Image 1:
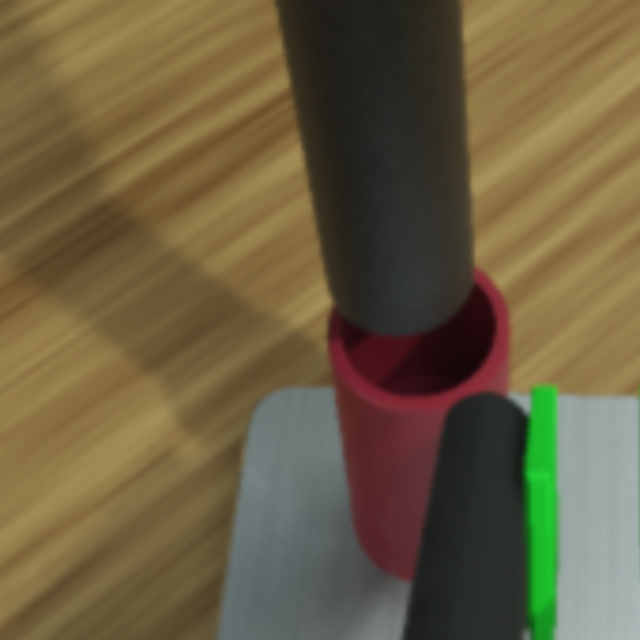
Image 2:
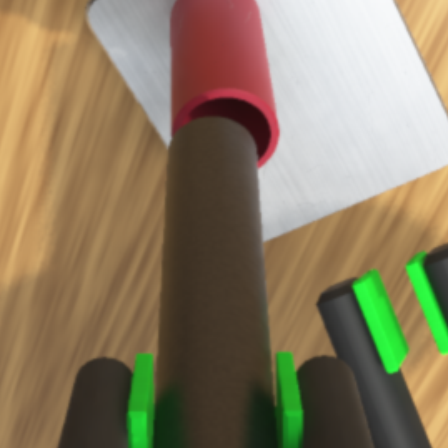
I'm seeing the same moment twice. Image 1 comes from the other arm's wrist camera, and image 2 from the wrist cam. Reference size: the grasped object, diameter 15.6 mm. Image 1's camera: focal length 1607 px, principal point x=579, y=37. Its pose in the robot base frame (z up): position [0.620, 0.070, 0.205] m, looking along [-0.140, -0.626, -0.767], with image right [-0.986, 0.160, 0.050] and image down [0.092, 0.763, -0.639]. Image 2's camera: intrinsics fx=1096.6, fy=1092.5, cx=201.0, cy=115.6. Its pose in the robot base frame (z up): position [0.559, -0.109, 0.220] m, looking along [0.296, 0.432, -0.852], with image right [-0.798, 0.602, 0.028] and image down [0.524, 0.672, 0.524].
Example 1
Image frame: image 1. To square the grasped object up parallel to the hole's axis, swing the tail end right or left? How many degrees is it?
right, 1 deg
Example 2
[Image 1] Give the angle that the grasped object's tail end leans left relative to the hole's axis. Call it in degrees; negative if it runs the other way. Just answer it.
1
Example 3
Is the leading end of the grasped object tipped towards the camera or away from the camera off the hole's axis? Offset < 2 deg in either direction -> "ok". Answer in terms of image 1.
ok
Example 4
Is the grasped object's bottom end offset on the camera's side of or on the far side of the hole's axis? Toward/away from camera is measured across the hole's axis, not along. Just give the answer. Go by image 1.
far side
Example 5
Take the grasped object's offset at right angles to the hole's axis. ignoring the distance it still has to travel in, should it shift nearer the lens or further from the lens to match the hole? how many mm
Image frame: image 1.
nearer the lens, 2.5 mm
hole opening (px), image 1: x=419, y=326
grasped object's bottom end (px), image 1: x=400, y=270
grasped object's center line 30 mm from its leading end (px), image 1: x=380, y=91
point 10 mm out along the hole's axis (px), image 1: x=416, y=278
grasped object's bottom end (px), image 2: x=212, y=154
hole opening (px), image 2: x=225, y=136
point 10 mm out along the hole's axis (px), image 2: x=228, y=167
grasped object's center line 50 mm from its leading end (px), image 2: x=214, y=357
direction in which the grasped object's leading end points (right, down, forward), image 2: [0.00, -0.53, 0.85]
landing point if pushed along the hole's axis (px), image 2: x=210, y=131
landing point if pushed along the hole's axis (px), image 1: x=403, y=307
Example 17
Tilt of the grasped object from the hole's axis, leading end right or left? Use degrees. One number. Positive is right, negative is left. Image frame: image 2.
2
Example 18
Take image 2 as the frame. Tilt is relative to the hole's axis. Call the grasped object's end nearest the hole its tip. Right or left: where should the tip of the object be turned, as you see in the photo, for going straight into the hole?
left
